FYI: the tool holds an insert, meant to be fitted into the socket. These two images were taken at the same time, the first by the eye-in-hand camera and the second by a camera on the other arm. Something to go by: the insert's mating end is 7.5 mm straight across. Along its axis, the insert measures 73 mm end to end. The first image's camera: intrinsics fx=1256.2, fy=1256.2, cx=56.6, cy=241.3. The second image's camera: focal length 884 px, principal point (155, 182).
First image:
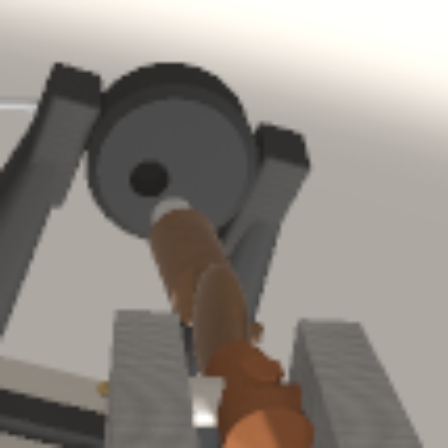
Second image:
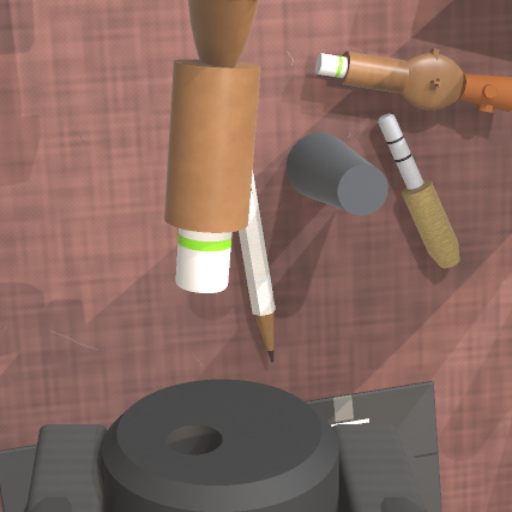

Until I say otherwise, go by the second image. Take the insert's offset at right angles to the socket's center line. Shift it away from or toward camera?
Toward

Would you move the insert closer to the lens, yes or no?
Yes

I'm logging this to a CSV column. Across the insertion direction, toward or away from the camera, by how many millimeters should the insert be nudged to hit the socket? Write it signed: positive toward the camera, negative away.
3

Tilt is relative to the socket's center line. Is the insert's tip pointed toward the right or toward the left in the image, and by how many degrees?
Toward the left, 6°

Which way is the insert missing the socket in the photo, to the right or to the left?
It's missing it to the right.

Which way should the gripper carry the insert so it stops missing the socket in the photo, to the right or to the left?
It should carry it to the left.

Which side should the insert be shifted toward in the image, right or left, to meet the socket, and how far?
Left, 2 mm

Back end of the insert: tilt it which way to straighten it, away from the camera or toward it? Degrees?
Toward the camera, 2°

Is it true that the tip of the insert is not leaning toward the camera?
No
